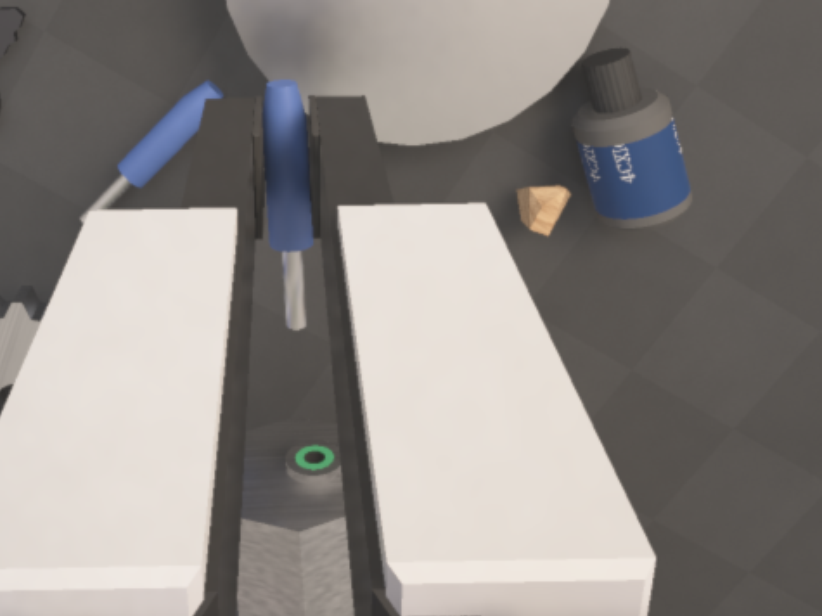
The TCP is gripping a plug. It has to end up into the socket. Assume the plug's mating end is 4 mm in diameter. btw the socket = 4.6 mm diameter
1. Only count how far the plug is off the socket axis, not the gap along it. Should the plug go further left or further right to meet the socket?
right

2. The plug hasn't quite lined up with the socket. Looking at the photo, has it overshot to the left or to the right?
It has overshot to the left.

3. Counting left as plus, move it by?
-2.0 mm
